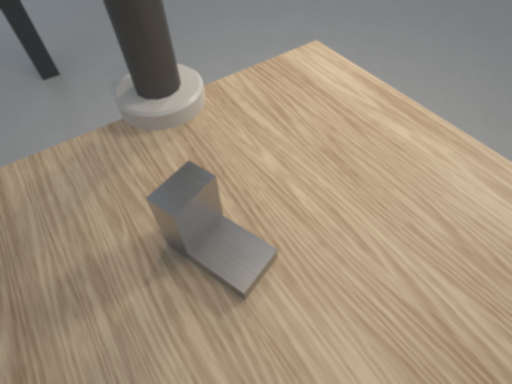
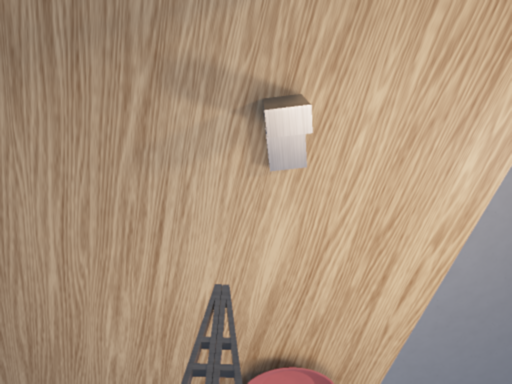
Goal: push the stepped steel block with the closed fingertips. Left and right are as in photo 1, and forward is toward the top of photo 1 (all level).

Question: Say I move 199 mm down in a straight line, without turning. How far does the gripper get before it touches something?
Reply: All the way
